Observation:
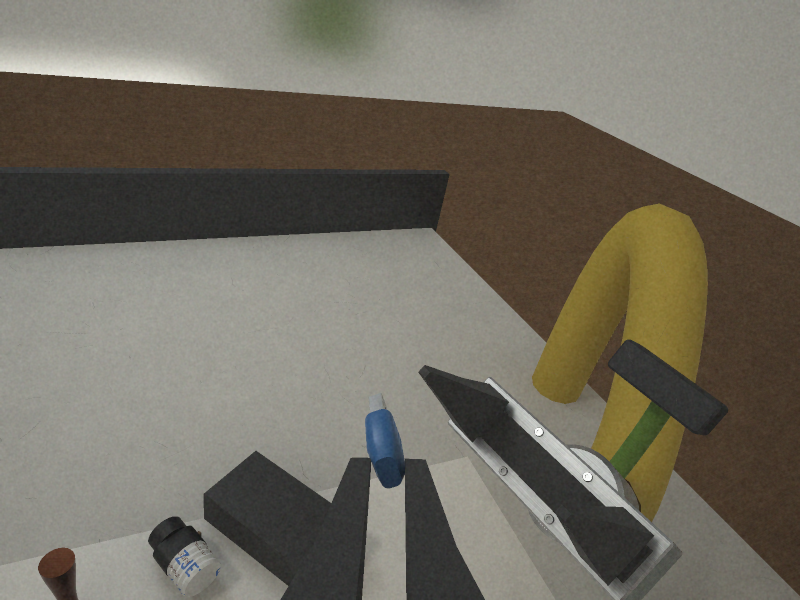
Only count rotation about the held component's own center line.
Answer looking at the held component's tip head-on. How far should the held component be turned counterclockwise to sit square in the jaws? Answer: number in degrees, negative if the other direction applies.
19
